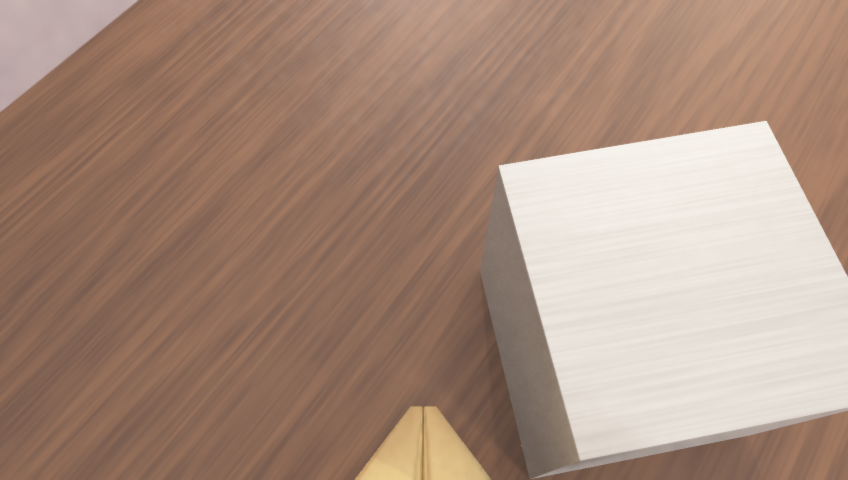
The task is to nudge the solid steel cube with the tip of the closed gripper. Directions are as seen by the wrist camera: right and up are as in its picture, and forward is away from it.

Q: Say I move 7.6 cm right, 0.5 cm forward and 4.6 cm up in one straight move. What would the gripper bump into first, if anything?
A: The solid steel cube
